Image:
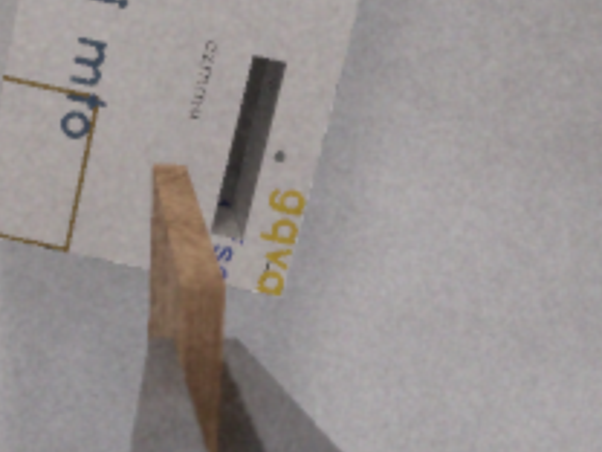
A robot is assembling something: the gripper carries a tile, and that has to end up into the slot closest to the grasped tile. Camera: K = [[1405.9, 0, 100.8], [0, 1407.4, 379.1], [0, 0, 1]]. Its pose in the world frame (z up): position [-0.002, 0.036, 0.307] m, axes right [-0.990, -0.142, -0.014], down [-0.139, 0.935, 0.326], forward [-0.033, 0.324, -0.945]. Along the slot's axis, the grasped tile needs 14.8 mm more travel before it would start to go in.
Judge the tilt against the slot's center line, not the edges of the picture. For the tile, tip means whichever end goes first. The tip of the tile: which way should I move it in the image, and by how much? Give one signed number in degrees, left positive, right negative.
-2°
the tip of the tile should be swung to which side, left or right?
right
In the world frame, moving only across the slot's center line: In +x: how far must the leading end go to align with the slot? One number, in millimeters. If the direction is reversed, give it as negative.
-12
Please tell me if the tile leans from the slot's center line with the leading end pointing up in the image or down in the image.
Up
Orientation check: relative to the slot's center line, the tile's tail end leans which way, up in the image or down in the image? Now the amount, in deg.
Down, 2°
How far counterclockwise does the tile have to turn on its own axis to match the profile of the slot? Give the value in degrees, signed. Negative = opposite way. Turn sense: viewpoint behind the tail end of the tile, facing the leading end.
-11
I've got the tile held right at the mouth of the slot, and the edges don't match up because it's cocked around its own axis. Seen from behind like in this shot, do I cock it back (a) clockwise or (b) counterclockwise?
a
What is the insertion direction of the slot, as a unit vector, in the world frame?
[0.00, 0.00, -1.00]
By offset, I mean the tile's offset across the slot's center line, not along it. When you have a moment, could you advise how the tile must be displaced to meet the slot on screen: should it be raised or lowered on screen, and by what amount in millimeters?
Raised, 16 mm
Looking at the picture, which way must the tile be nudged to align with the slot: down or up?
Up
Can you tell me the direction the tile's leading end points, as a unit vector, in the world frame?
[0.03, -0.03, -1.00]
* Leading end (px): [166, 255]
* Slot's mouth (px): [247, 149]
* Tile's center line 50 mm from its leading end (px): [187, 354]
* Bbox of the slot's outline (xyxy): [209, 55, 287, 240]
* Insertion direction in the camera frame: [0.01, -0.33, 0.95]
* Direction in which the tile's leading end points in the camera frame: [-0.01, -0.35, 0.94]
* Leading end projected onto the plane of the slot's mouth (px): [163, 236]
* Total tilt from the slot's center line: 2°
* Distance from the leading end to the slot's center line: 21 mm
